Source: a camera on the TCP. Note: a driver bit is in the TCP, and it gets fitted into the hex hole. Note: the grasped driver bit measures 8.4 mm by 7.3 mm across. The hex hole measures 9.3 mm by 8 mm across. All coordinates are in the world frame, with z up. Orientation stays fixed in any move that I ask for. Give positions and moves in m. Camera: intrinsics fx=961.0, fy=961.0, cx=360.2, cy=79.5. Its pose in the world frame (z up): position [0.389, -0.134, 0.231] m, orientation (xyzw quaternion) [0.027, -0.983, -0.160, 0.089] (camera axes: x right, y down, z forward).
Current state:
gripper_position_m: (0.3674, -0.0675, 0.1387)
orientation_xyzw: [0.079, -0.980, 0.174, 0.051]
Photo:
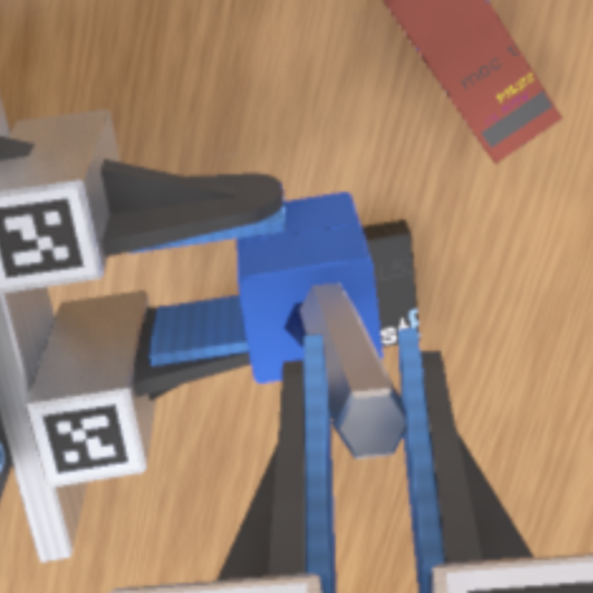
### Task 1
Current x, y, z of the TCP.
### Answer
(0.3674, -0.0675, 0.1387)
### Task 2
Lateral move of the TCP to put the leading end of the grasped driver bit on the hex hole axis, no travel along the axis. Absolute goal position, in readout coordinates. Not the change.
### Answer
(0.3693, -0.0639, 0.1387)
